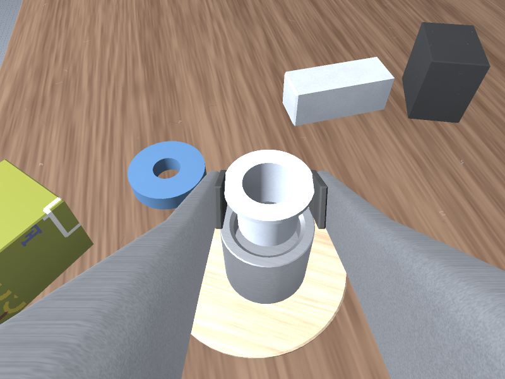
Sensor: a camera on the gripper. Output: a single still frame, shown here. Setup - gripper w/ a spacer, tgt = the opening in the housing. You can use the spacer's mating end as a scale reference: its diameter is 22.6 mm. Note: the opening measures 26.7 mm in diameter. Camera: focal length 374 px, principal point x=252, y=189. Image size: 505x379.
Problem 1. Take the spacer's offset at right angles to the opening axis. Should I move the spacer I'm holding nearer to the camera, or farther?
I should move it farther.
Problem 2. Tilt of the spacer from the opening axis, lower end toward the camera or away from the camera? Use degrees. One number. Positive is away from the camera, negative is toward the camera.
0
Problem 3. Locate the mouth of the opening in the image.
x=267, y=223
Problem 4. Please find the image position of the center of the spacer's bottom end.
x=267, y=220
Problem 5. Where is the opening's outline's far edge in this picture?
x=268, y=196
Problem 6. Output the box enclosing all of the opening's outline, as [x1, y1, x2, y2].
[233, 196, 301, 253]
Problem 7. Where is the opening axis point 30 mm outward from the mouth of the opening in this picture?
x=269, y=173
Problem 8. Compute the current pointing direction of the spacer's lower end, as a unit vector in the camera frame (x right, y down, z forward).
[0.02, 0.62, 0.79]
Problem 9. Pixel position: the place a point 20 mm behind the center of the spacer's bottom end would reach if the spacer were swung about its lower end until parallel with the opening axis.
x=269, y=187
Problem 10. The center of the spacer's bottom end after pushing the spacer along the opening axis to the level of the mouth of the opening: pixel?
x=267, y=227
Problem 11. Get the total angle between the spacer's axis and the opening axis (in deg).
1°
